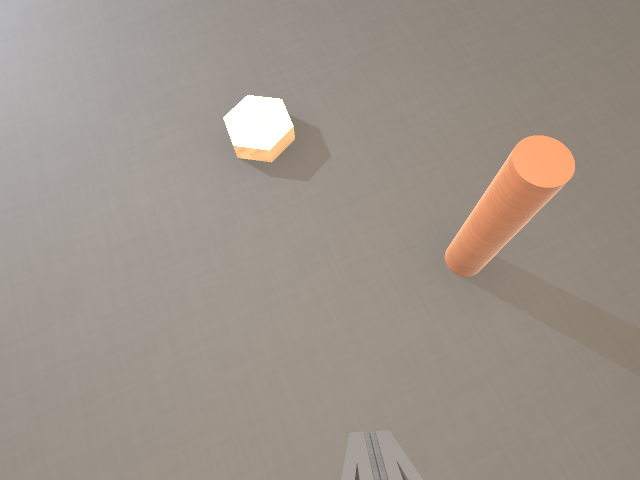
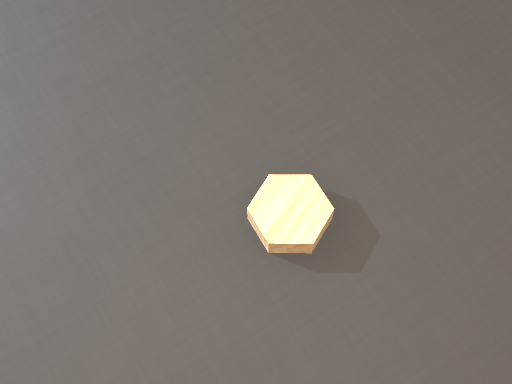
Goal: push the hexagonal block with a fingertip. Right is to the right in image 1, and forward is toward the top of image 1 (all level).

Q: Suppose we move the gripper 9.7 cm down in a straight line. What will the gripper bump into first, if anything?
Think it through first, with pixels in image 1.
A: Path of the gripper's tip: (370, 448) to (354, 436)
Height above the table: 12.9 cm to 3.2 cm
Nothing is in the way.
Answer: Nothing
